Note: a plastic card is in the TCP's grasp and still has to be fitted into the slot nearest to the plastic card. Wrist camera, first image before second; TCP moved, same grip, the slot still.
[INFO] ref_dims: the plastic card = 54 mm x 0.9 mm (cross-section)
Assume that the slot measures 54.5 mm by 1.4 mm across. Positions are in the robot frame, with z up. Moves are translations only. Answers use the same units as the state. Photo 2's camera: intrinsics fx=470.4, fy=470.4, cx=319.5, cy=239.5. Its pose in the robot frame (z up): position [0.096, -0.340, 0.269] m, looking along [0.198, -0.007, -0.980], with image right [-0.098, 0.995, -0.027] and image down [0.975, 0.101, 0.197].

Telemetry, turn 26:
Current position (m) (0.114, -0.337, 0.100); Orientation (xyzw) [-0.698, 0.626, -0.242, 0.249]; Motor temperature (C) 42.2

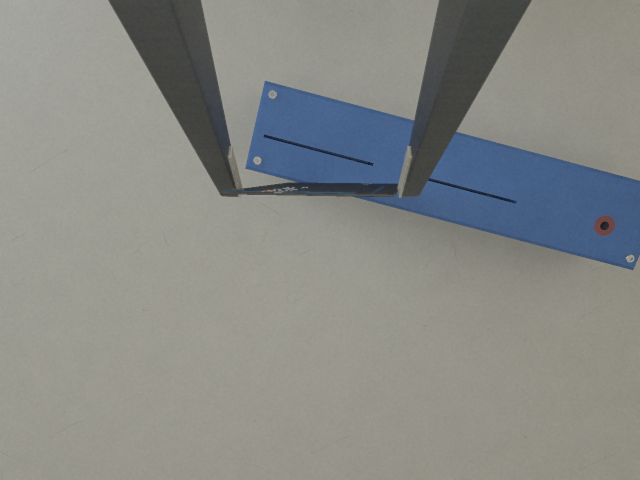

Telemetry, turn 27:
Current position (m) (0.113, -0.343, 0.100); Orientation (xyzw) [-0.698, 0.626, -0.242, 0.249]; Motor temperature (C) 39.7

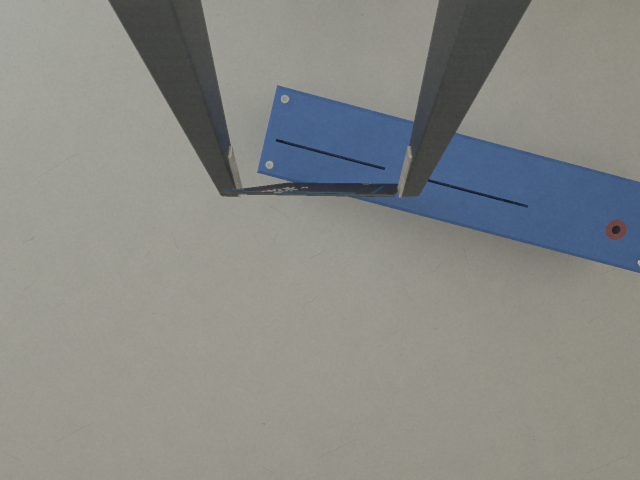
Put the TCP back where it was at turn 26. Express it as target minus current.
(0.001, 0.006, 0.000)
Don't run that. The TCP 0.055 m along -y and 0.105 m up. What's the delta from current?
(0.000, -0.055, 0.105)
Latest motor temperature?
39.7 C
